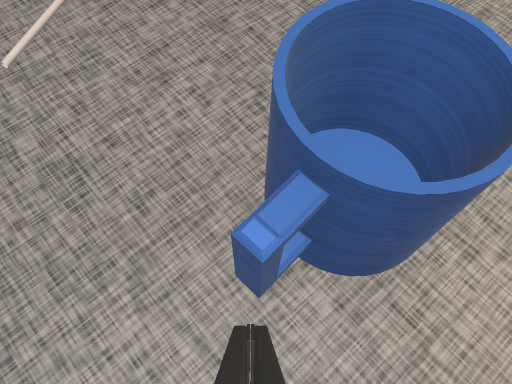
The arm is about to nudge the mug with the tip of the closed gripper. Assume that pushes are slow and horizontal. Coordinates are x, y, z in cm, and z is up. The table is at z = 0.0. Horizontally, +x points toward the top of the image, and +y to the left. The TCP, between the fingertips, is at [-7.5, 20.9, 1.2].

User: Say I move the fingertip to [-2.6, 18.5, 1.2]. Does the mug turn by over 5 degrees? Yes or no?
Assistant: Yes

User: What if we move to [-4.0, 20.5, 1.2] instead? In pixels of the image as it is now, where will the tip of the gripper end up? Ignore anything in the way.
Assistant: [261, 249]
